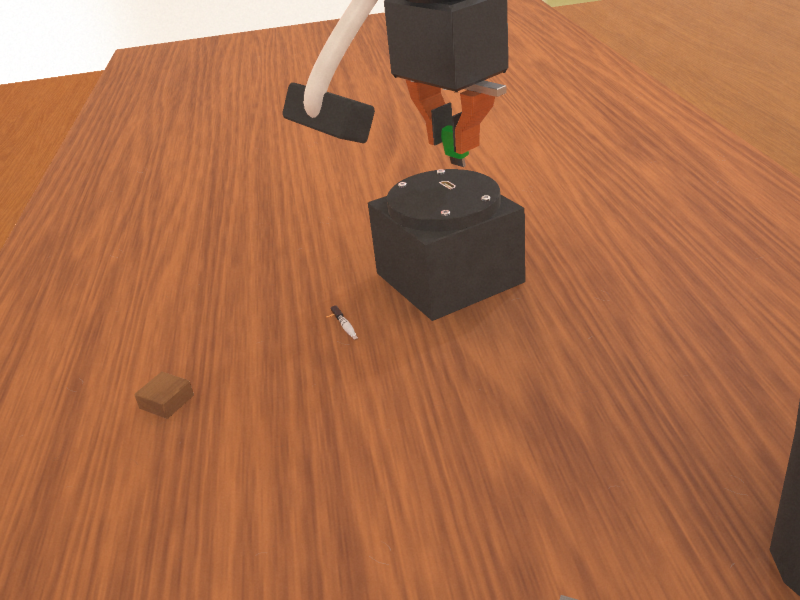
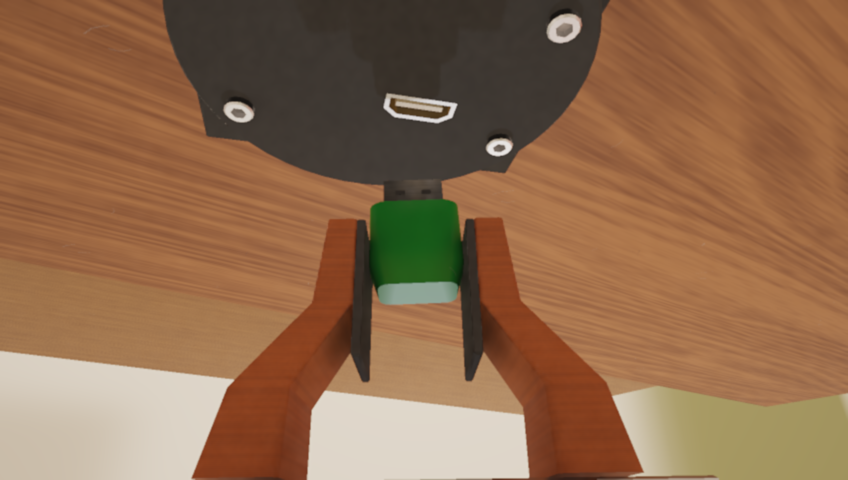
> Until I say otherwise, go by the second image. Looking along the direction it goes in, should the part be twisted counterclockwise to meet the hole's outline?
No.
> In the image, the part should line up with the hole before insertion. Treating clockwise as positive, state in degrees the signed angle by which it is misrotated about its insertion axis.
-12°
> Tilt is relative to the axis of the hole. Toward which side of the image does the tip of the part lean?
Left
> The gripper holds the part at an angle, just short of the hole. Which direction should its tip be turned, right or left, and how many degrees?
Right, 2 degrees
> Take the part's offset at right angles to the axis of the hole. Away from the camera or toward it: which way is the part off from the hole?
away
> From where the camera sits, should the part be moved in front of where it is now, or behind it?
in front
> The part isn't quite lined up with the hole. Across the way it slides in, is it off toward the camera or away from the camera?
away
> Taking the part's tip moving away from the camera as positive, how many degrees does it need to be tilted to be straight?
-8°
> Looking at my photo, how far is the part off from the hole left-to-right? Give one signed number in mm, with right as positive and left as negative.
-1.8 mm
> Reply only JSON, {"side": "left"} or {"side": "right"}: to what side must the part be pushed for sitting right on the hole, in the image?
{"side": "right"}
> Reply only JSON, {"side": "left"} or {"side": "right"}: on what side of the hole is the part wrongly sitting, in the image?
{"side": "left"}
